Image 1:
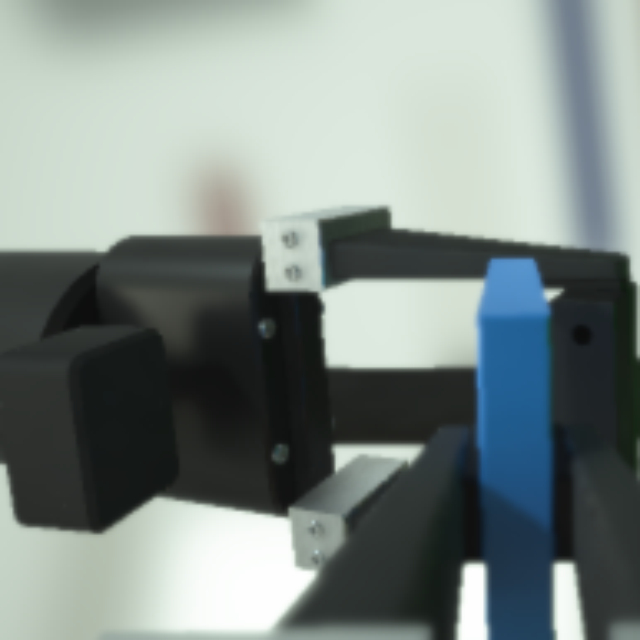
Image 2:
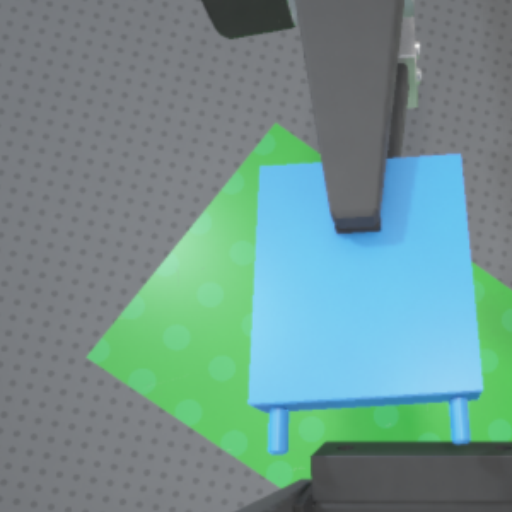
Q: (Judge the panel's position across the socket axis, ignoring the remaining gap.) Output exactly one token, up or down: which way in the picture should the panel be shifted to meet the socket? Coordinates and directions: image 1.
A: down
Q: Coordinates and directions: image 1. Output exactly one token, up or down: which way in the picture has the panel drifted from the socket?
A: up
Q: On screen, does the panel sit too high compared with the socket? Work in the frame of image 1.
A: Yes
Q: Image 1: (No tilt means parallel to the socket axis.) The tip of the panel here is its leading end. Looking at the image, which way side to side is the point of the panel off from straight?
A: Left
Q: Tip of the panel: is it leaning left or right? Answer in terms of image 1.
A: Left.
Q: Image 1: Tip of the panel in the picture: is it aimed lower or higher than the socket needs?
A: lower
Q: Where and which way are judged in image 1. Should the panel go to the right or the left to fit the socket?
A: It should go to the right.
